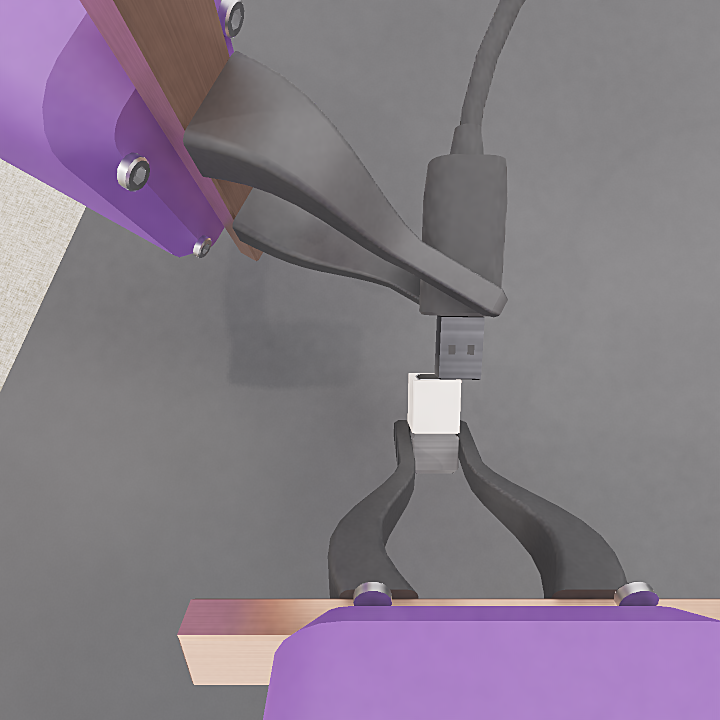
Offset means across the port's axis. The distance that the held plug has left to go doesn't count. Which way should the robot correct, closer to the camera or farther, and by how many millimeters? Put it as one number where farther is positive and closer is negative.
+21.8 mm
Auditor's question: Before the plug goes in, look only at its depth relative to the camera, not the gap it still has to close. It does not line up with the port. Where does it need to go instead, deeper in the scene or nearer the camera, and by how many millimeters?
Deeper in the scene, 21.8 mm
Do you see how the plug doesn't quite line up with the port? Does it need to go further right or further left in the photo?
It needs to go further left.
